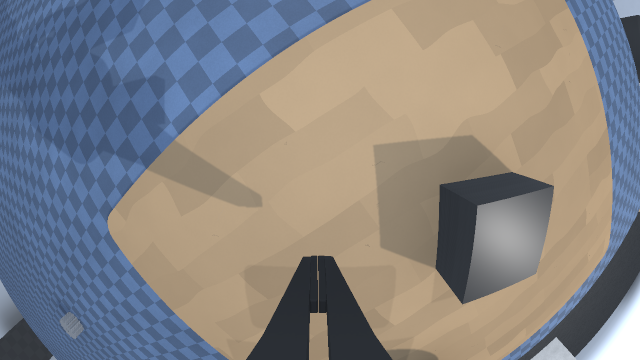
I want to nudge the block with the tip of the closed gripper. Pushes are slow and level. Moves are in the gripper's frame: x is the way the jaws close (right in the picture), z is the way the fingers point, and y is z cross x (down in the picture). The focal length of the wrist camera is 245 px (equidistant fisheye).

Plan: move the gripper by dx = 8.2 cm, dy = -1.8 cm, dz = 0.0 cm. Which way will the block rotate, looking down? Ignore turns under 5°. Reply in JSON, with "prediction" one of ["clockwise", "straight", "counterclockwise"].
{"prediction": "clockwise"}

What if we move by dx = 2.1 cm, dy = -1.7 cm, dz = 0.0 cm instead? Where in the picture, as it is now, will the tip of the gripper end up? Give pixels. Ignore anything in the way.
(379, 218)
